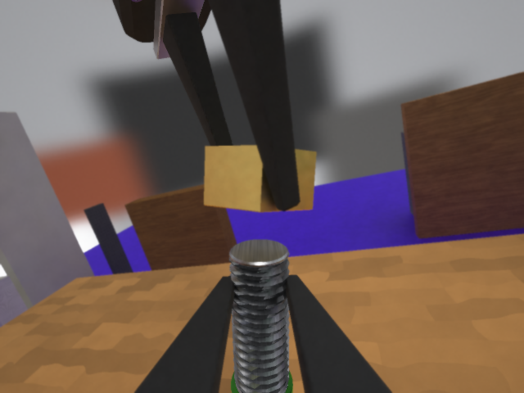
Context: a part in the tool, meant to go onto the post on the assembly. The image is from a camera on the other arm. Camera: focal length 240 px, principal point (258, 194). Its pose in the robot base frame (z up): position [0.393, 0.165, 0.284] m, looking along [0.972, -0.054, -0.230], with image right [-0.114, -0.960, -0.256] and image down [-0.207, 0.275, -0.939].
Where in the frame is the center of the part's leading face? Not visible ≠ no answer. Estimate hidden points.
(257, 203)
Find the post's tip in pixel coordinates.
(258, 249)
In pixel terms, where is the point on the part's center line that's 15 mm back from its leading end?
(259, 165)
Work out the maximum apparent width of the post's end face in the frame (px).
56 px
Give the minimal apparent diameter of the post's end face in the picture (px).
23 px
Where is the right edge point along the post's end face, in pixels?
(286, 248)
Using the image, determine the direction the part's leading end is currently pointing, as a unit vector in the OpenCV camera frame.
[-0.05, 1.00, 0.08]
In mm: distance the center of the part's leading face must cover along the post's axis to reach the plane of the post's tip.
17.2 mm
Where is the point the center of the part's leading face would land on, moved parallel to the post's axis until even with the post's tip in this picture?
(258, 244)
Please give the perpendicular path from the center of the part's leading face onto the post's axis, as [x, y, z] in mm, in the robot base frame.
[-5.1, 0.4, 0.2]
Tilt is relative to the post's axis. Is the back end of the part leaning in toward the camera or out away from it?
away
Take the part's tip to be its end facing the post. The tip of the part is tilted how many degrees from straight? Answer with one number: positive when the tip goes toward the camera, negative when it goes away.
+6.0°
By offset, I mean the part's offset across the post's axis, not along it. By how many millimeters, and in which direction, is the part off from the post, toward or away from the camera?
5.2 mm away from the camera
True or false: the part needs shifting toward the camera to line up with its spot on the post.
True
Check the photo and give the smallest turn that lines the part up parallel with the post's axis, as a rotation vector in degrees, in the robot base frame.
[-5, -5, -1]
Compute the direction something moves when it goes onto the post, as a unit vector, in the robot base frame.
[-0.02, 0.24, -0.97]
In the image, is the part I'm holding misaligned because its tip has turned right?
No
